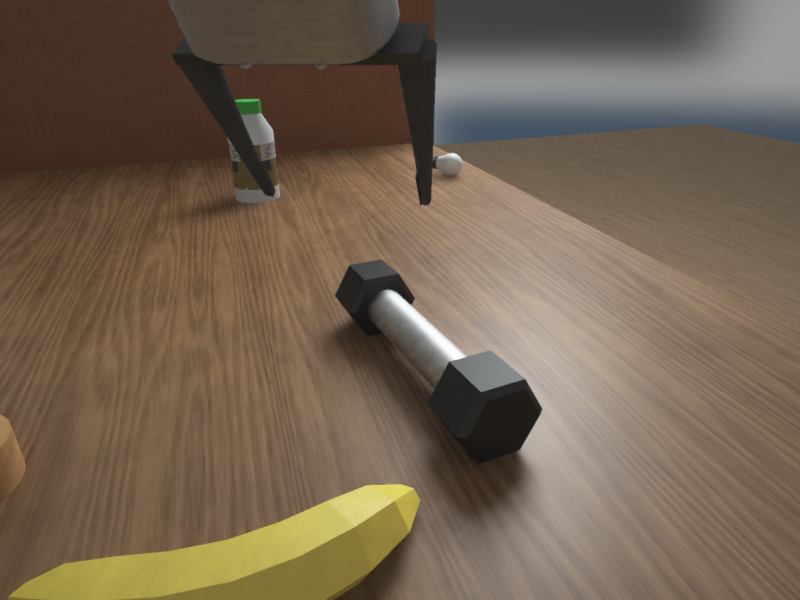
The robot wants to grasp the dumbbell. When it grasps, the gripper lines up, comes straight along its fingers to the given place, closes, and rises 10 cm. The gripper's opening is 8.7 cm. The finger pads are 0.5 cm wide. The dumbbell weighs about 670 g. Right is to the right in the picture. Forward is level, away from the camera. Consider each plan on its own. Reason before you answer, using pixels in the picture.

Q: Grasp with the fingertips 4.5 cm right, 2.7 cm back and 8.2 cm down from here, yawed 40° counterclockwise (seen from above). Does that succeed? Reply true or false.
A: Open fingertips: (357, 365) and (490, 331)
Their height above the table: 1.2 cm
Way in: clear.
The fingers overlap it by 2.4 cm from their tips.
Width at the pads: 2.3 cm
Once gripped, the pads press on it head-on.
Weight: about 670 g
Center of mass: (420, 342)
The pads can hold that.
Answer: true

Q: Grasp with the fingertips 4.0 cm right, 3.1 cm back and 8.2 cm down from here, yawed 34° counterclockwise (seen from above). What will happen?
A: Open fingertips: (345, 364) and (487, 337)
Their height above the table: 1.3 cm
Way in: clear.
The fingers overlap it by 2.3 cm from their tips.
Width at the pads: 2.4 cm
Once gripped, the pads press on it about 5° from head-on.
Weight: about 670 g
Center of mass: (420, 342)
The pads can hold that.
Answer: It's held firmly, and lifts cleanly.

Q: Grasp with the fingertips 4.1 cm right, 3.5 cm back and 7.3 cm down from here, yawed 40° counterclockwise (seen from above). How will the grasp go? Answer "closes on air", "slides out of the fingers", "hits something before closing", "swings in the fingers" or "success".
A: Open fingertips: (348, 359) and (486, 324)
Their height above the table: 2.1 cm
Way in: clear.
The fingers overlap it by 1.3 cm from their tips.
Width at the pads: 2.3 cm
Once gripped, the pads press on it about 5° from head-on.
Weight: about 670 g
Center of mass: (420, 342)
The pads can hold that.
Answer: success
